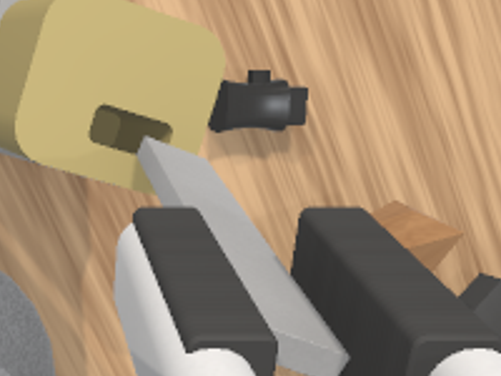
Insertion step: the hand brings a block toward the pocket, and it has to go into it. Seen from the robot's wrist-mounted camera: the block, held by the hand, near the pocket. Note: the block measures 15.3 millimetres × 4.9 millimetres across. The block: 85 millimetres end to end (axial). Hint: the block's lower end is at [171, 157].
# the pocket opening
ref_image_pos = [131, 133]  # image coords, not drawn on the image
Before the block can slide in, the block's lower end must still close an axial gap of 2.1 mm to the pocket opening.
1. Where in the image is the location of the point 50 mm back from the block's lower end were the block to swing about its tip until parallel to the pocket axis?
[296, 189]
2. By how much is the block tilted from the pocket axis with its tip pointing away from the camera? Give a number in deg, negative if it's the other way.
9.7
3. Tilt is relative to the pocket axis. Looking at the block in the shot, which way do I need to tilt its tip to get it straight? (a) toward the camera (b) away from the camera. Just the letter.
a
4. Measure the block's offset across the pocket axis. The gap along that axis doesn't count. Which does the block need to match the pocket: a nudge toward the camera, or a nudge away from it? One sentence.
It needs a nudge toward the camera.
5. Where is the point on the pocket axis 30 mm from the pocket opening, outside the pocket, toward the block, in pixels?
[191, 146]
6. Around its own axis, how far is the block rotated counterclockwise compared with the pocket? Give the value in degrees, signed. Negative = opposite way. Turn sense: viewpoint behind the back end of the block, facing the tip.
-3.2
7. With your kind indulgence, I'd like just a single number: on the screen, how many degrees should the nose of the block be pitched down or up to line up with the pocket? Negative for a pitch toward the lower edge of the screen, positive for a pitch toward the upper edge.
-14.5°
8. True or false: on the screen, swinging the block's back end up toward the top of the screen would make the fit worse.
False
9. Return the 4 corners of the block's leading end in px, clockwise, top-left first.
[145, 135], [207, 159], [197, 178], [135, 155]
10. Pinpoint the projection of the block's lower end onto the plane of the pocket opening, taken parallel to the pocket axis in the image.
[167, 156]
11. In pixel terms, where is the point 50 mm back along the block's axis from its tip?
[228, 248]
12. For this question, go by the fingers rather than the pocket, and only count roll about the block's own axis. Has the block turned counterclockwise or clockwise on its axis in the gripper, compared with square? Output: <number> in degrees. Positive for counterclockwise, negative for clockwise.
-21.0
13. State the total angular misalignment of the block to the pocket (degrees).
17.4 deg
